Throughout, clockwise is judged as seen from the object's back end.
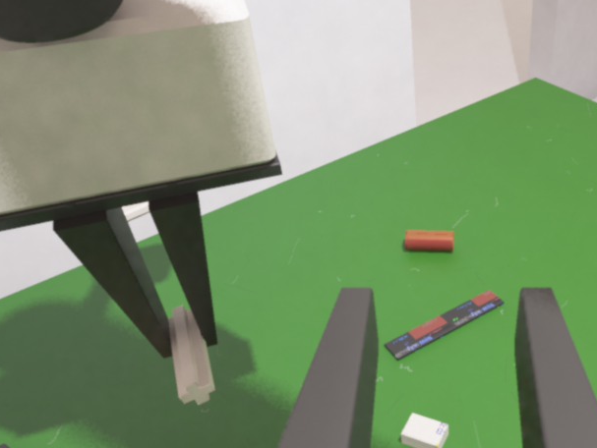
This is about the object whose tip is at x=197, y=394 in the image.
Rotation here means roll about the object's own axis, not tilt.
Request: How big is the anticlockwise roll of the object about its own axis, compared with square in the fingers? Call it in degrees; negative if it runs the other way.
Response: -11
